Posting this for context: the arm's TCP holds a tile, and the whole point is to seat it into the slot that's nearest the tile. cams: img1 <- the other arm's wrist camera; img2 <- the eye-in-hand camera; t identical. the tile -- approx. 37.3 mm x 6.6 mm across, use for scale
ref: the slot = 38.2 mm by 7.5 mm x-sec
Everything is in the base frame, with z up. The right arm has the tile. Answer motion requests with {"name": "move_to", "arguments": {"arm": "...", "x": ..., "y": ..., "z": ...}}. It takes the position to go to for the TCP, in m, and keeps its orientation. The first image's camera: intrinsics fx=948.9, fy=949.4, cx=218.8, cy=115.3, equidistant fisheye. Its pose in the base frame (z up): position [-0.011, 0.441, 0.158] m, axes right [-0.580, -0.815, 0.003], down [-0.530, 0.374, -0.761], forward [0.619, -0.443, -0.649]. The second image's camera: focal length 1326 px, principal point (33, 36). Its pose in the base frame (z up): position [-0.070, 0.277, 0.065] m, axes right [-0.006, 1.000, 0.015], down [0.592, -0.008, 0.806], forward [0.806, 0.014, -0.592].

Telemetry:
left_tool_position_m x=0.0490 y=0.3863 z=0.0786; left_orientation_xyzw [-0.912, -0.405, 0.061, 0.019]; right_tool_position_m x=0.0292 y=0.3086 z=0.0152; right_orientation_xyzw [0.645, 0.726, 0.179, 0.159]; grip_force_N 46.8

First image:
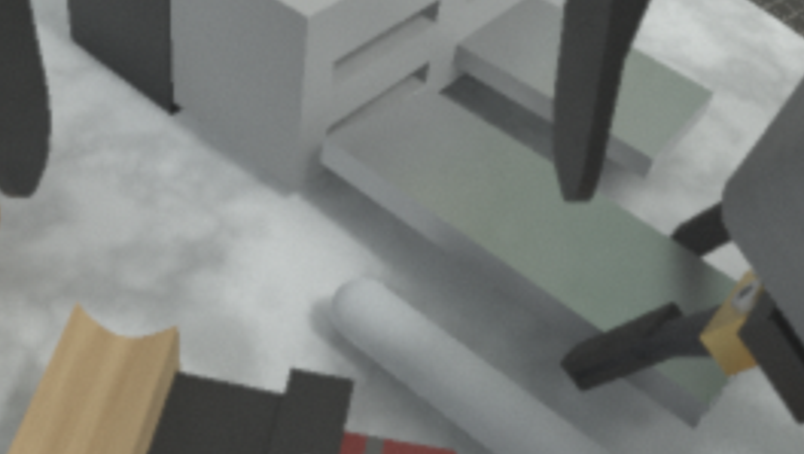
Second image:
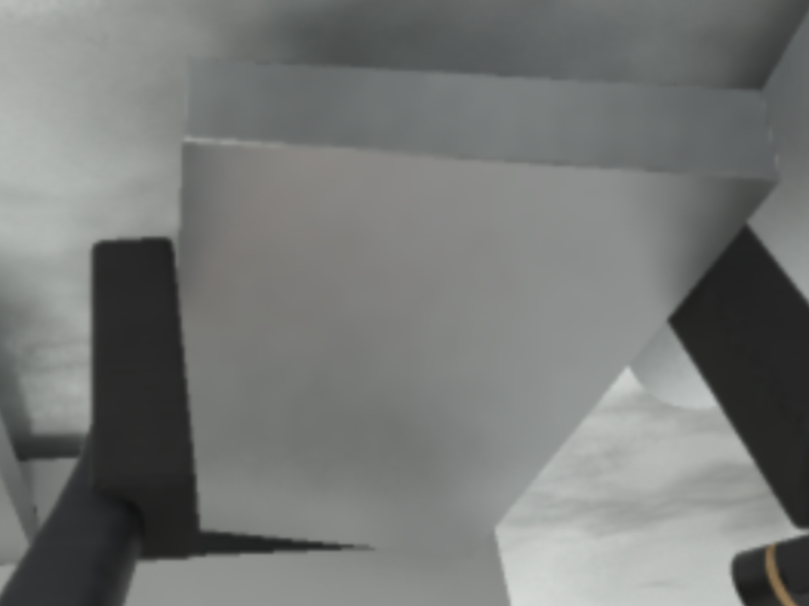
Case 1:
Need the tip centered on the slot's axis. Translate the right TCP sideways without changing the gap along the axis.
{"name": "move_to", "arguments": {"arm": "right", "x": 0.0299, "y": 0.3028, "z": 0.0148}}
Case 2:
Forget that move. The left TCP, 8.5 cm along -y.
{"name": "move_to", "arguments": {"arm": "left", "x": 0.0490, "y": 0.3013, "z": 0.0786}}
